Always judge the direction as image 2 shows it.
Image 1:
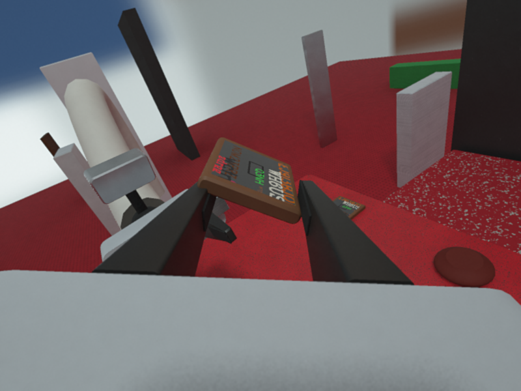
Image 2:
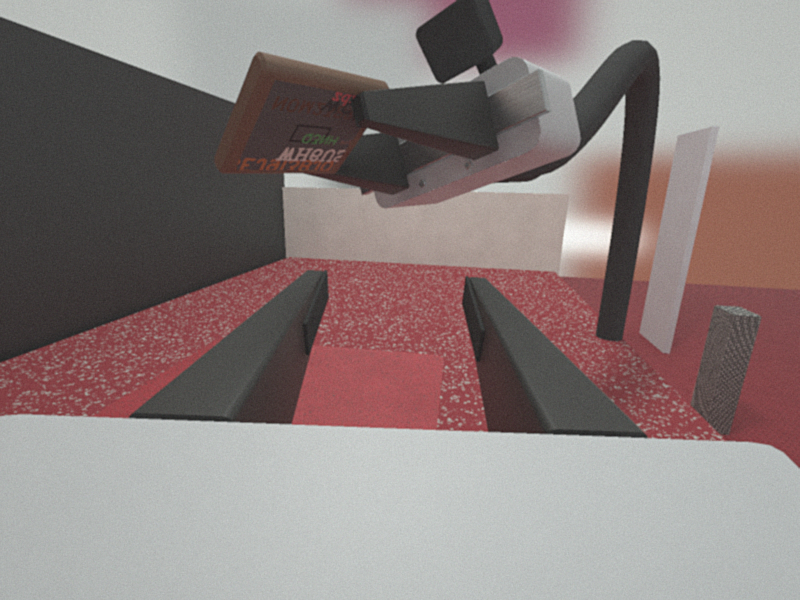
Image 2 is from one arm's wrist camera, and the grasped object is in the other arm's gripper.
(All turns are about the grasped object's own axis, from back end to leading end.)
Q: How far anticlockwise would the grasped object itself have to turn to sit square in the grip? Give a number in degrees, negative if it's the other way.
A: -21
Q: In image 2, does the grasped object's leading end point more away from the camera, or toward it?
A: Toward
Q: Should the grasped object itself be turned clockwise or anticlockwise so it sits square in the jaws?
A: Clockwise
